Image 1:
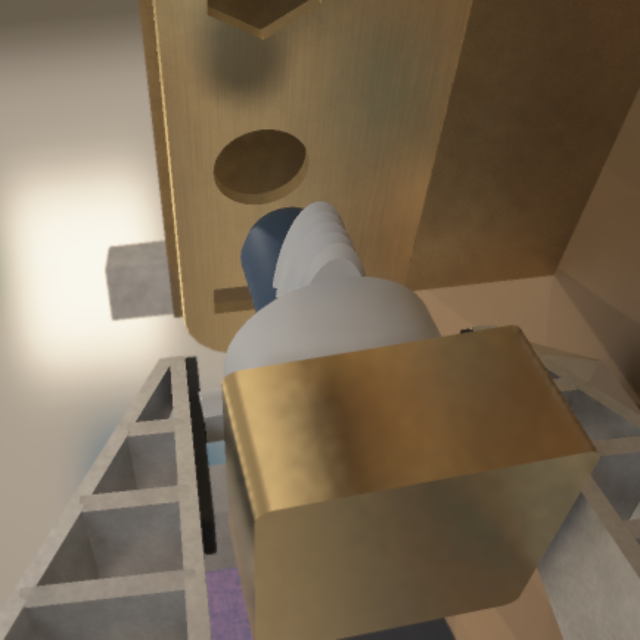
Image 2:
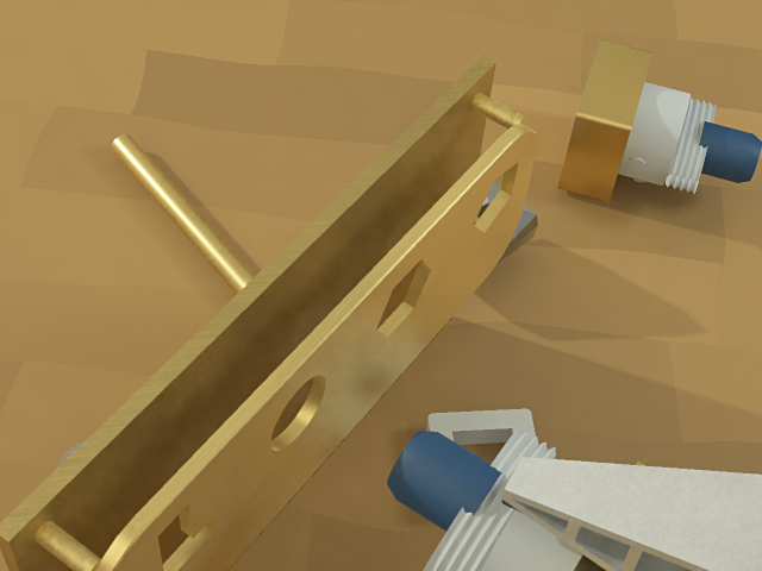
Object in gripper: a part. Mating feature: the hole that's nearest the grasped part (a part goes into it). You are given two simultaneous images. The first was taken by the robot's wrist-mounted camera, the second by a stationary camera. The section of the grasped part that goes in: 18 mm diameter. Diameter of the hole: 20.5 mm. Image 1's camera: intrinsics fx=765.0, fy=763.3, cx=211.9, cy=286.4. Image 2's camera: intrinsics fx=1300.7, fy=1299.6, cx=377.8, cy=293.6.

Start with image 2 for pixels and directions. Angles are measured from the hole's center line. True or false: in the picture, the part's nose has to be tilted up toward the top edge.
True
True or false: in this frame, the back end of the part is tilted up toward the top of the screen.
True
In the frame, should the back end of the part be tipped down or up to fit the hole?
down
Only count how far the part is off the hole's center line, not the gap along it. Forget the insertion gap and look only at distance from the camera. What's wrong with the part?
Too far from the camera.
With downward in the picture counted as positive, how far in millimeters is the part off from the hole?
-5 mm
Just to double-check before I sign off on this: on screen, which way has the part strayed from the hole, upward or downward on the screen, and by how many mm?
Upward, 5 mm
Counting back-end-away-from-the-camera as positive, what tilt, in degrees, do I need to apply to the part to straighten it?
-5 degrees
